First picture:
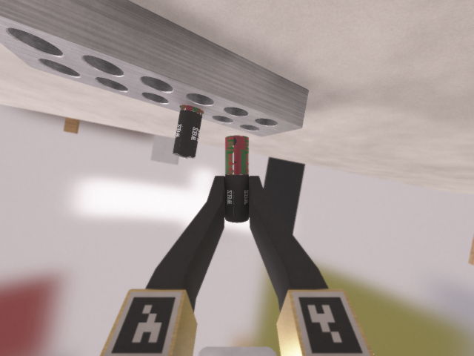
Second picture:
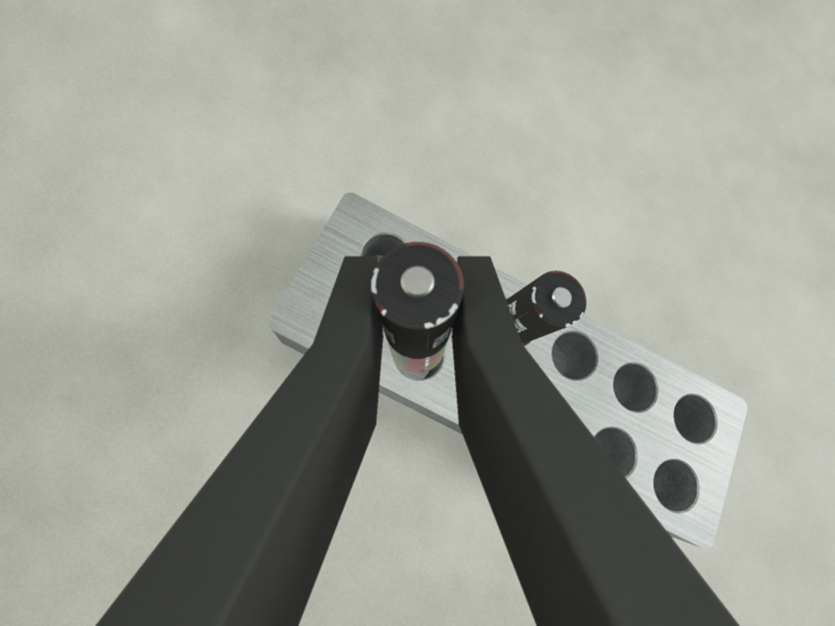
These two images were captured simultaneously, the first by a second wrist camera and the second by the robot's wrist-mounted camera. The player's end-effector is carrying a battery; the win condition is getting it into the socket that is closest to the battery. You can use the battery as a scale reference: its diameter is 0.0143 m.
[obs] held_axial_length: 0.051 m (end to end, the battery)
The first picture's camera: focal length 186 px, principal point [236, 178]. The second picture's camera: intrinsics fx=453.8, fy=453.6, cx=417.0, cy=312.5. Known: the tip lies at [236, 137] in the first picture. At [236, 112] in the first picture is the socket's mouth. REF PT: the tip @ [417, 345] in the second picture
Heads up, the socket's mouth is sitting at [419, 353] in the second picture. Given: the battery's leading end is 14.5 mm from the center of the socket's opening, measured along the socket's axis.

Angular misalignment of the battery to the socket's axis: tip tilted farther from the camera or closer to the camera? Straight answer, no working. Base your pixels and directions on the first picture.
closer
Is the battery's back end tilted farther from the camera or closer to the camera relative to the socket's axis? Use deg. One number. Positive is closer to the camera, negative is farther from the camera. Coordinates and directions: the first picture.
-2
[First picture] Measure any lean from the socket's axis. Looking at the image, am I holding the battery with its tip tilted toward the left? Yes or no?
Yes
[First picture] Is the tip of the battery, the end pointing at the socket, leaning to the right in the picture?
No
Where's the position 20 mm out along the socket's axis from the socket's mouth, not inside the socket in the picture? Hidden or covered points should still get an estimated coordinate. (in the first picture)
[230, 145]
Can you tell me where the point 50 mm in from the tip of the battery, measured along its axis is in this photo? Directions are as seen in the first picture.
[236, 219]
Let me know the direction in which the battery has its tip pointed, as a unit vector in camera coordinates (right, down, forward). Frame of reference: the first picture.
[0.00, -1.00, -0.05]
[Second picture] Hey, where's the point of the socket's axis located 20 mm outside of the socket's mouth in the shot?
[433, 343]
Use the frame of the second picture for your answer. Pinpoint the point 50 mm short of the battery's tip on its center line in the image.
[417, 283]
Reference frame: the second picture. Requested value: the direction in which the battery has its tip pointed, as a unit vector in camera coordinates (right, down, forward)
[0.00, 0.26, 0.97]
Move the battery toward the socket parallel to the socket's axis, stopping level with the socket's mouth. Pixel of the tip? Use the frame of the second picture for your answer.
[408, 353]
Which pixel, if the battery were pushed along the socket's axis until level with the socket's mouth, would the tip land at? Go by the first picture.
[241, 113]
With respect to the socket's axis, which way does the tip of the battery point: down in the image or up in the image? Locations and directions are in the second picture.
down
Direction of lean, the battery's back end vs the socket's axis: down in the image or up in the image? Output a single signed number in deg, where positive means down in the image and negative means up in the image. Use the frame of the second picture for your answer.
-2
